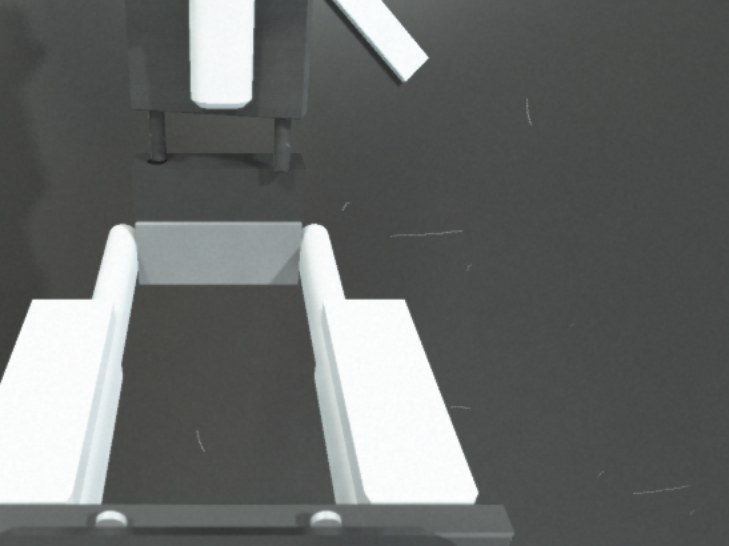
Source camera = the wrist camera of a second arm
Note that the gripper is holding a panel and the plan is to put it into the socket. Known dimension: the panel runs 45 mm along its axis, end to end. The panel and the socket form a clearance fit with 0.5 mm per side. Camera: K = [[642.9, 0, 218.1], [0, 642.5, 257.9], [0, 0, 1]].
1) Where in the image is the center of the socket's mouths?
(218,161)
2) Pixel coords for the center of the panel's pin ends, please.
(218,165)
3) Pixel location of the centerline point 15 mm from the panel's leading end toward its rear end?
(218,109)
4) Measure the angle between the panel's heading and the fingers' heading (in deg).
4.1 degrees
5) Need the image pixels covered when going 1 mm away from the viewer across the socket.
1.3
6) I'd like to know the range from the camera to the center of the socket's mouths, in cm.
18.1 cm
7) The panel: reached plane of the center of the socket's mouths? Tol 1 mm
Yes
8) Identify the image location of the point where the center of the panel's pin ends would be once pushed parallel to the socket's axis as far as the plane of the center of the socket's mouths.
(218,167)
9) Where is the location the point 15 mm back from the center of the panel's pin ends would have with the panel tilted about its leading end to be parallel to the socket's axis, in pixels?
(218,110)
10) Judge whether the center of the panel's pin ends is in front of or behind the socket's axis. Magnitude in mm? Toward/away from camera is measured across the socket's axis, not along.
In front, 5.2 mm
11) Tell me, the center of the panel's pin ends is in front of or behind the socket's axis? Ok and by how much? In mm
In front, 5.2 mm
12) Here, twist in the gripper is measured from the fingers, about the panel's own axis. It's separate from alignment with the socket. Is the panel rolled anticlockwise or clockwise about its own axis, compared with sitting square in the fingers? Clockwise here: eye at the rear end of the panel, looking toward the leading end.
Clockwise
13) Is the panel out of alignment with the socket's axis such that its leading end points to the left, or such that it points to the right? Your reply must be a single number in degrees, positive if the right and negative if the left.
+0.2
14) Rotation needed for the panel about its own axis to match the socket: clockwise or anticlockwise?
Anticlockwise
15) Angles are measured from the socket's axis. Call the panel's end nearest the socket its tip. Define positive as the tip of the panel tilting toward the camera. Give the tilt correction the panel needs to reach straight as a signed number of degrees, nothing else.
-4.1
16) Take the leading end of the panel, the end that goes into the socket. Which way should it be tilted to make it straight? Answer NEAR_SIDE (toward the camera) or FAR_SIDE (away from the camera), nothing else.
FAR_SIDE
